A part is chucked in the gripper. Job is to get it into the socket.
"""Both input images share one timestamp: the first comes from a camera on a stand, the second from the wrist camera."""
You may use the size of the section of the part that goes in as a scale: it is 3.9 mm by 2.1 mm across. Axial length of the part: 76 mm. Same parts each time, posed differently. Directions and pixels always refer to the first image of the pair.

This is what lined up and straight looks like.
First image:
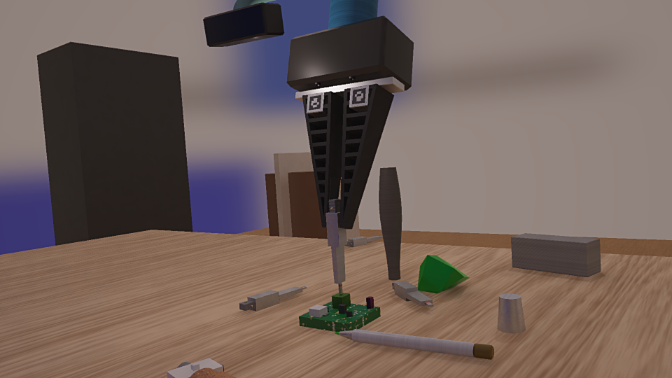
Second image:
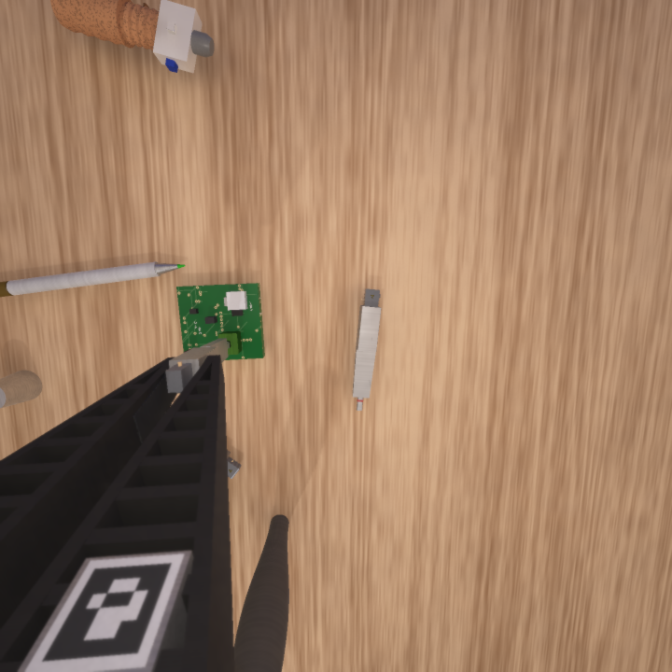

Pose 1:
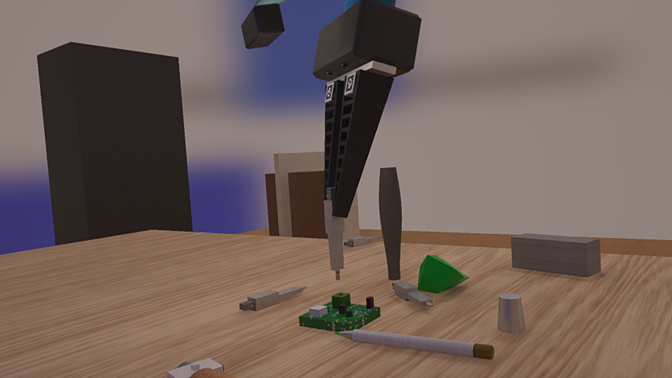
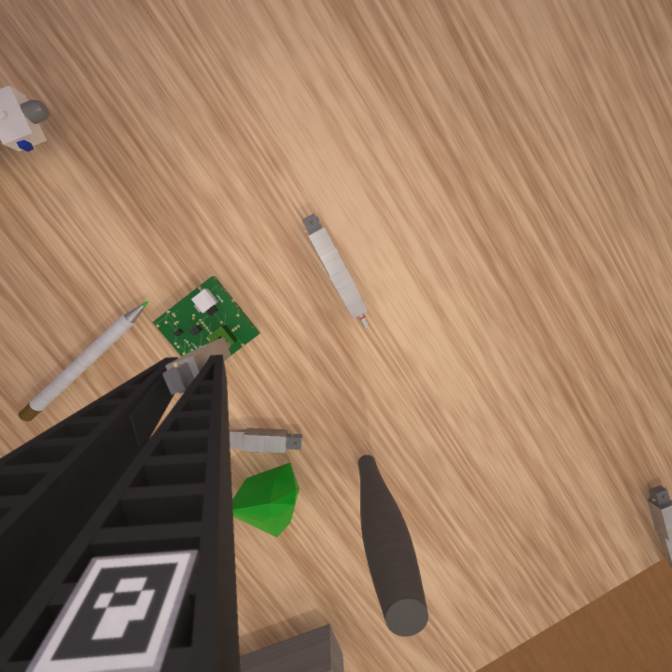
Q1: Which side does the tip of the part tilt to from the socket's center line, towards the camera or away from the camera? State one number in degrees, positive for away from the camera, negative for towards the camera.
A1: 0.1
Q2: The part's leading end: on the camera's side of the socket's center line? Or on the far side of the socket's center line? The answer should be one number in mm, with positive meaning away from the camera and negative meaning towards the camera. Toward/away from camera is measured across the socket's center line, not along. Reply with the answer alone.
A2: 6.8

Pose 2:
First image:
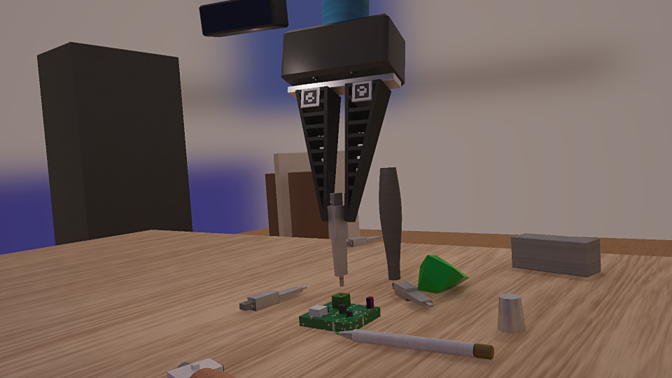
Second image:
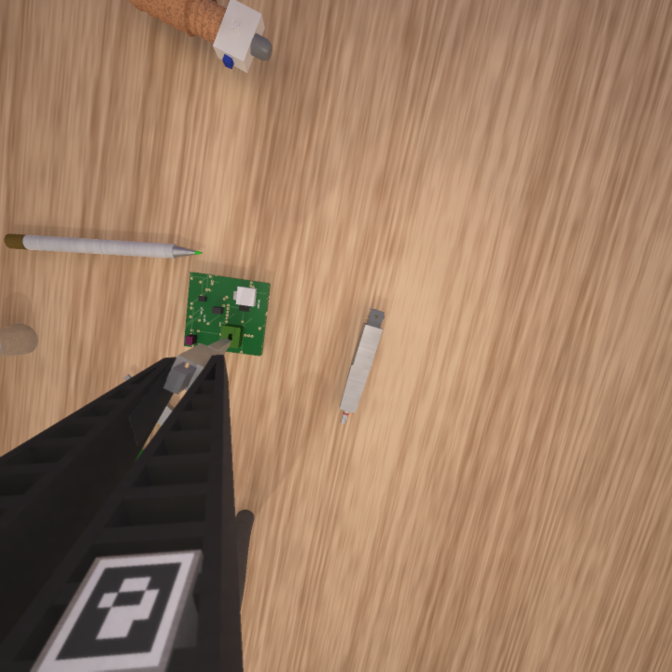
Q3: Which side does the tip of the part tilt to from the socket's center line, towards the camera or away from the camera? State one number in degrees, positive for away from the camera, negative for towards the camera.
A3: 0.0
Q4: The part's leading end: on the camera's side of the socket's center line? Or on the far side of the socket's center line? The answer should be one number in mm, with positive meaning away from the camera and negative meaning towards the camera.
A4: 3.1
